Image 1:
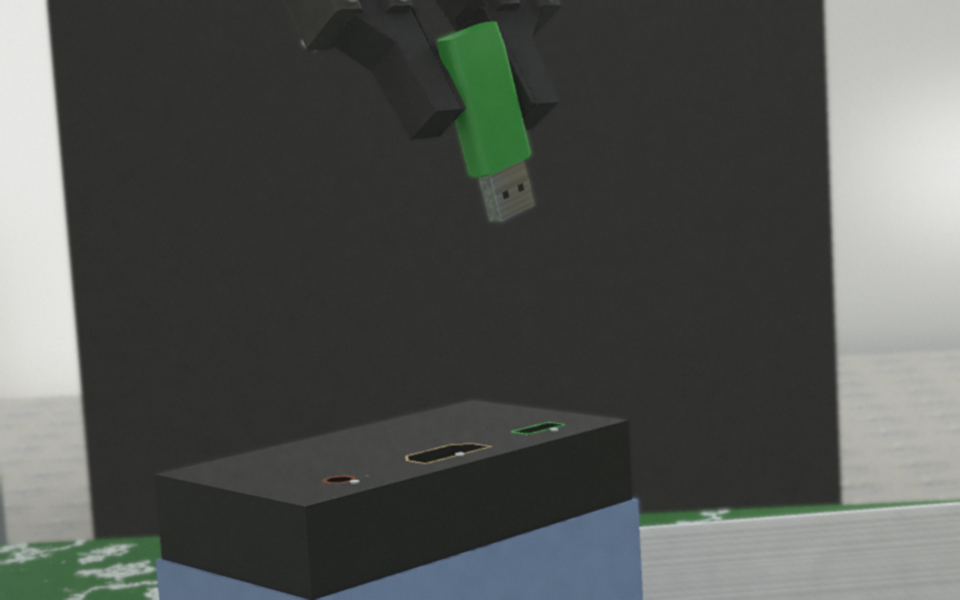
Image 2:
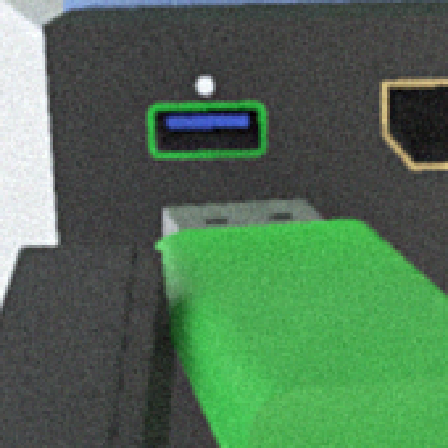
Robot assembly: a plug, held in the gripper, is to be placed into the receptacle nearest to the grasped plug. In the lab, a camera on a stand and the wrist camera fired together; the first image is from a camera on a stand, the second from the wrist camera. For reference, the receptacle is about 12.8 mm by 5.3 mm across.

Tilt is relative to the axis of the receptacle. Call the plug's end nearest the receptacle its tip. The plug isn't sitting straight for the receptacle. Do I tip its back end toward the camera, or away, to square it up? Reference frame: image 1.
Away
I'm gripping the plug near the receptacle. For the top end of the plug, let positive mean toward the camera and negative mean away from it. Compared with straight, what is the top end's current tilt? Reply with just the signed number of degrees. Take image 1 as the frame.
9.8
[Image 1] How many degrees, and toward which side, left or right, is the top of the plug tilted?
10.4 degrees, left
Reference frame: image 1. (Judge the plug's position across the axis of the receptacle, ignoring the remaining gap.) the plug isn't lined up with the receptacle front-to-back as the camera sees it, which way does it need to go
back, away from the camera
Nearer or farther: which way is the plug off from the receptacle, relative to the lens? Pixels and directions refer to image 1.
Nearer
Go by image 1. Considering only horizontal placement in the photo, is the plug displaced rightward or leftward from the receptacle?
It's displaced leftward.
